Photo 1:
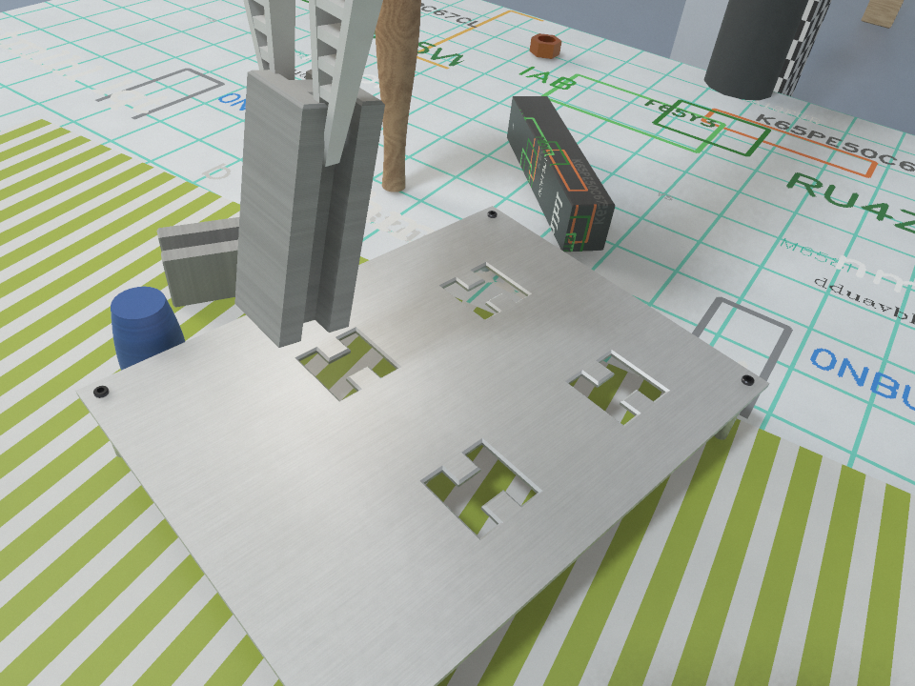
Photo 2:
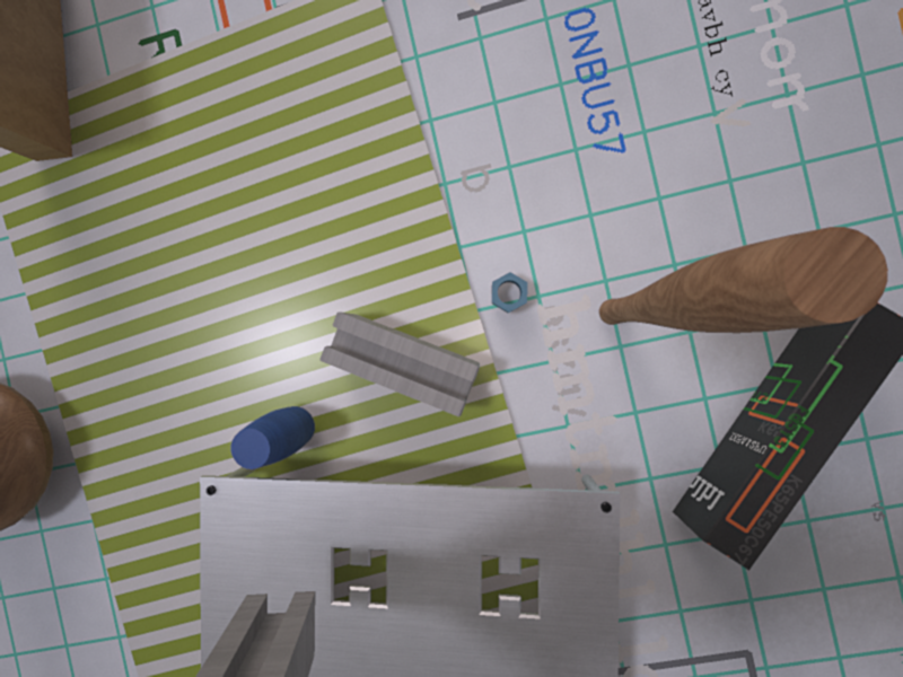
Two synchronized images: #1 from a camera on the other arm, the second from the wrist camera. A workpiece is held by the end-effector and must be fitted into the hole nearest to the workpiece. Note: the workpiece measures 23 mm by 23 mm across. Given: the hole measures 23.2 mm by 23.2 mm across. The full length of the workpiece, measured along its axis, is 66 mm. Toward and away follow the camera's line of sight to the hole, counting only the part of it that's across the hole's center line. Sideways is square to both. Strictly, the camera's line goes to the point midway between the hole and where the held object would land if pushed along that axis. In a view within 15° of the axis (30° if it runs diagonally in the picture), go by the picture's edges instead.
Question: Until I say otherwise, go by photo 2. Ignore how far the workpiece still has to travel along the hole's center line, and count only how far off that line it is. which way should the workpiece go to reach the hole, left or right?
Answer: right

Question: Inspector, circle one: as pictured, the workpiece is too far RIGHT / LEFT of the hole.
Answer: Left

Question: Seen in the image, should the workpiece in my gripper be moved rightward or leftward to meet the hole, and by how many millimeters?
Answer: Rightward, 16.2 mm

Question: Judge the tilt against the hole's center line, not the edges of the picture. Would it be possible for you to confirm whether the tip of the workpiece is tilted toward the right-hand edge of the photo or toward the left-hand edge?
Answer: It is tilted toward the left-hand edge.

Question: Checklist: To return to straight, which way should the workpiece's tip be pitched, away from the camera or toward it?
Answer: The tip should be pitched 6.1° toward the camera.

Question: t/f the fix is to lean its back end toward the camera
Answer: false

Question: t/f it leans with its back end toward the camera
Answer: true
